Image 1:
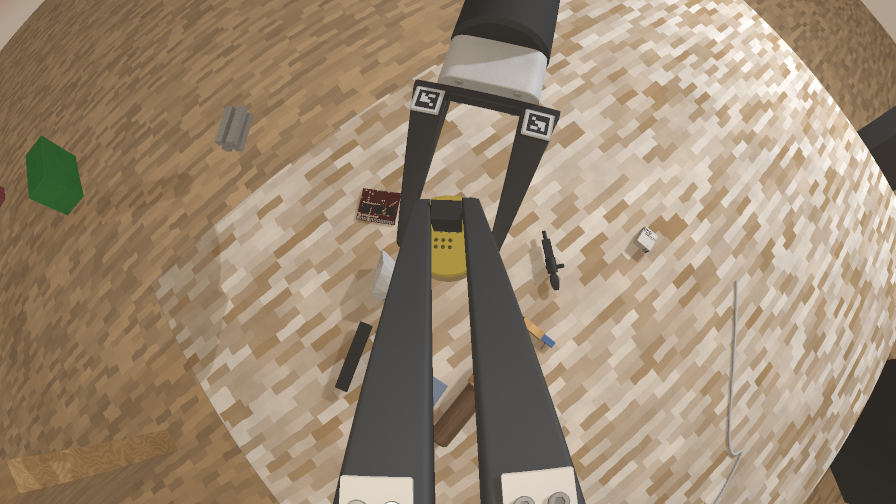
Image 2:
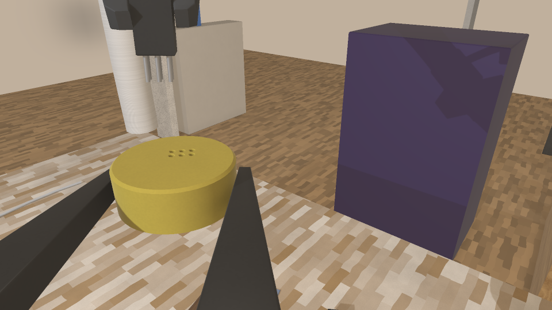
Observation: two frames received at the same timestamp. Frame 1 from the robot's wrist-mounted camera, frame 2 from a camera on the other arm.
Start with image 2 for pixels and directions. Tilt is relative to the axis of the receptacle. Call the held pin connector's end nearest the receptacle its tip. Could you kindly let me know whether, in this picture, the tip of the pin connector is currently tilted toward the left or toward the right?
The tip is tilted toward the left.

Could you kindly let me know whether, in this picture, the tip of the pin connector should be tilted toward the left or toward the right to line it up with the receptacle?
The tip should be tilted toward the right.

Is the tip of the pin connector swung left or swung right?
It's swung left.

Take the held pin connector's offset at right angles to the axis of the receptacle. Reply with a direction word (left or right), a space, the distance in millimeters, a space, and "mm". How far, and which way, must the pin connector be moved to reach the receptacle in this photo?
right 4.1 mm

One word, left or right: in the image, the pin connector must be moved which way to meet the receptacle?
right

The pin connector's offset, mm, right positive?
-4.1 mm
